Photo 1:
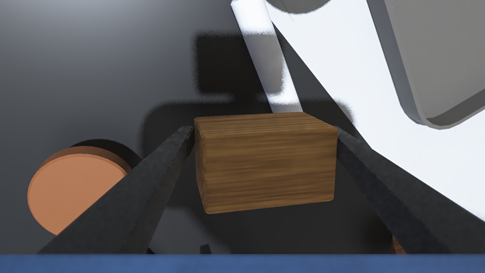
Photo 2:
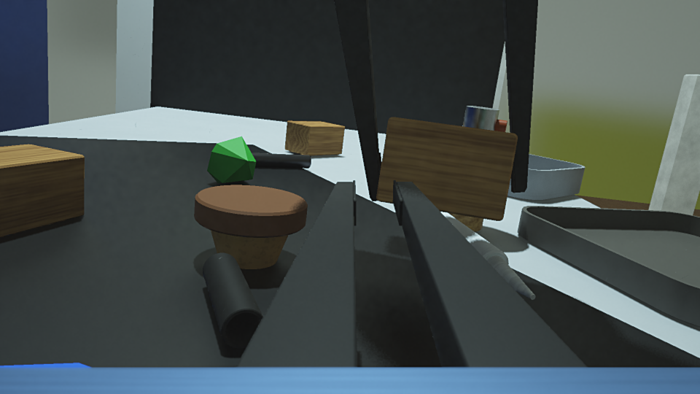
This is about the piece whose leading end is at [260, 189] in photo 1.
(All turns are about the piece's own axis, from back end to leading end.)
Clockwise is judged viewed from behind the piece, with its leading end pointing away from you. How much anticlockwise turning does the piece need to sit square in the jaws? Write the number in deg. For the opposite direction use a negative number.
-13

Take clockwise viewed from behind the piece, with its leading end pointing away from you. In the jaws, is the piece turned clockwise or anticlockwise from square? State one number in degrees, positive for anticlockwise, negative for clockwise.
13
